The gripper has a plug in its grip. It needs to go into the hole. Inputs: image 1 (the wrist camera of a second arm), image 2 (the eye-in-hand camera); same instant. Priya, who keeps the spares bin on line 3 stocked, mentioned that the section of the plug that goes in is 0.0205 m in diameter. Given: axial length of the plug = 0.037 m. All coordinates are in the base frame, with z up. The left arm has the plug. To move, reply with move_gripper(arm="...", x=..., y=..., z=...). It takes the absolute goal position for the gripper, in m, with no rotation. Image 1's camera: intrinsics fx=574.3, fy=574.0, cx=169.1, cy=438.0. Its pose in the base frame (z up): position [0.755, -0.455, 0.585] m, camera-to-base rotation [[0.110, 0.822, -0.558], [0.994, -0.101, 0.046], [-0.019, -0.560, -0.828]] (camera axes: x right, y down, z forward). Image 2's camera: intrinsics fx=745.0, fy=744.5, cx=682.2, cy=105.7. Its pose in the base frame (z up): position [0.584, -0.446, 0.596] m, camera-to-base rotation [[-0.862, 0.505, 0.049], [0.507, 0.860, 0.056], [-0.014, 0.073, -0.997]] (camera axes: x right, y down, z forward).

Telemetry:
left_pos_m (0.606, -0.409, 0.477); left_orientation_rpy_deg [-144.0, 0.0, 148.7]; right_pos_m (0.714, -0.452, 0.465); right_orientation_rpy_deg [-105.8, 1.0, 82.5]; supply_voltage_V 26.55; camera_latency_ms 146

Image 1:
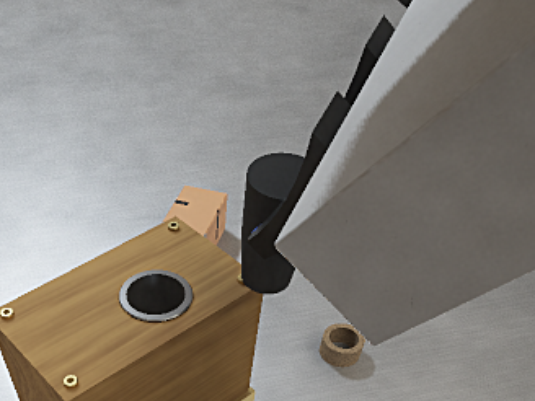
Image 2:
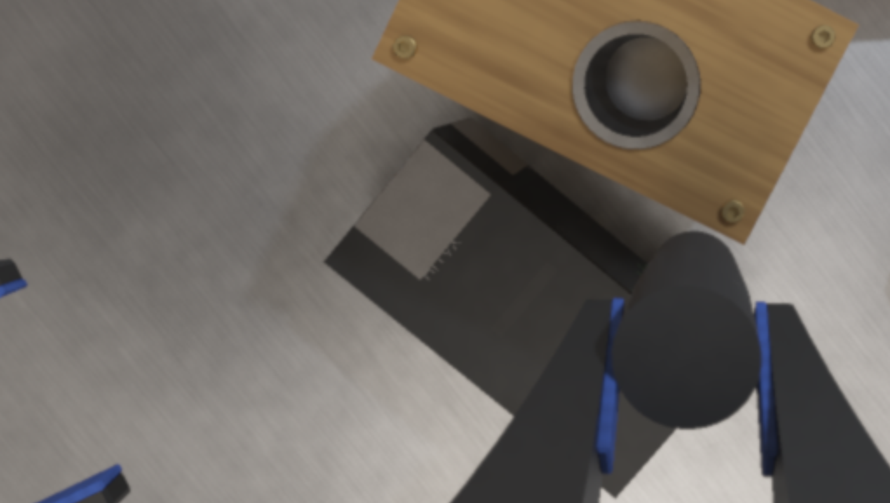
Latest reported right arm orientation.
[-105.8, 1.0, 82.5]
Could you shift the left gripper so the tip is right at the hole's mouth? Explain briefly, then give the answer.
Now at (0.606, -0.409, 0.477)
Move by (-0.008, -0.037, -0.010)
x: 0.606 - 0.008 = 0.598
y: -0.409 - 0.037 = -0.446
z: 0.477 - 0.010 = 0.467
=> move_gripper(arm="left", x=0.598, y=-0.446, z=0.467)
